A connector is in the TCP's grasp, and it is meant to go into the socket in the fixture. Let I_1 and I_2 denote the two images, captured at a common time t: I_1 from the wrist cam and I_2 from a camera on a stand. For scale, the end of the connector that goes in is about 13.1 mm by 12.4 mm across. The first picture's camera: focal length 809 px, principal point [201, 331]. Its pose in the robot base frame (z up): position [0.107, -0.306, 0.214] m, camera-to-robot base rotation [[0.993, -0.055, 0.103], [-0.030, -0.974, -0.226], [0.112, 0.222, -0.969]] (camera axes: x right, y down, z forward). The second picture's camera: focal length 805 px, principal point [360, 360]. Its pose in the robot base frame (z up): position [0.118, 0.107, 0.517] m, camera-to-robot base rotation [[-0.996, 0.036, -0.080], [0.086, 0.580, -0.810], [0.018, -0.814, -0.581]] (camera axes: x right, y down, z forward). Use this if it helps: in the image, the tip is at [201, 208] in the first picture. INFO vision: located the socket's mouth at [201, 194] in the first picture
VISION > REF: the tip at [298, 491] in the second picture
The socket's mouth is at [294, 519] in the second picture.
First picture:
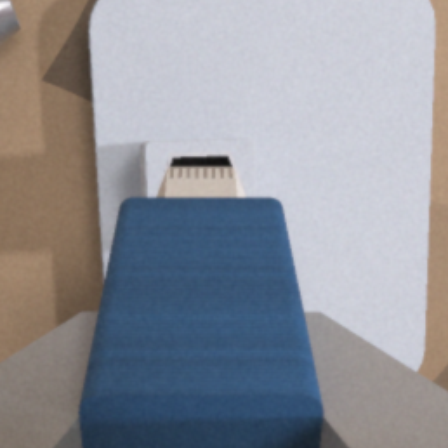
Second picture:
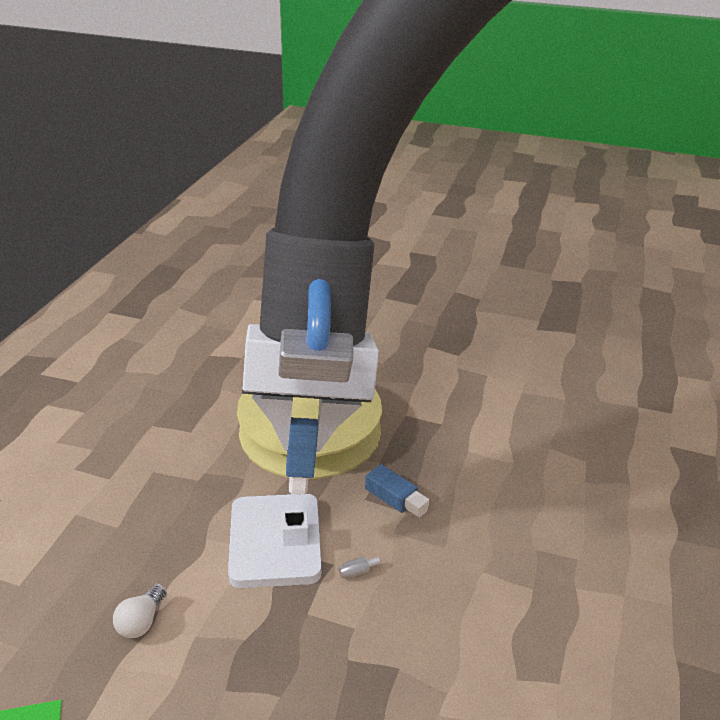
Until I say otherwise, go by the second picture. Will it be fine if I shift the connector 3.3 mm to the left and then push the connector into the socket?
No. Swing the connector's tail end 7 degrees to the left and 20 degrees nearer to the camera, pivoting on its tip. Then make that move, and guide it straight in.
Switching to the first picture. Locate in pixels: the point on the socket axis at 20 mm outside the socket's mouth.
[216, 202]
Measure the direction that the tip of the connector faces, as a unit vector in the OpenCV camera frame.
[0.00, -0.55, 0.84]
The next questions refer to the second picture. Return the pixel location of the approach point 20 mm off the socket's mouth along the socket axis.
[293, 500]
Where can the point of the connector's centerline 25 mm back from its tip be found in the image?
[300, 459]
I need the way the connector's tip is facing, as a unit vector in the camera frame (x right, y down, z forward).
[-0.10, 0.96, 0.25]
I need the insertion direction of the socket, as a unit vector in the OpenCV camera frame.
[-0.02, 0.81, 0.58]
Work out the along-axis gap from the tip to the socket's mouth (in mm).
28.4
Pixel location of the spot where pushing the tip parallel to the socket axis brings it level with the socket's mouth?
[299, 518]
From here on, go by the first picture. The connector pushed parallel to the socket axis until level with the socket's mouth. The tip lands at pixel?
[182, 196]
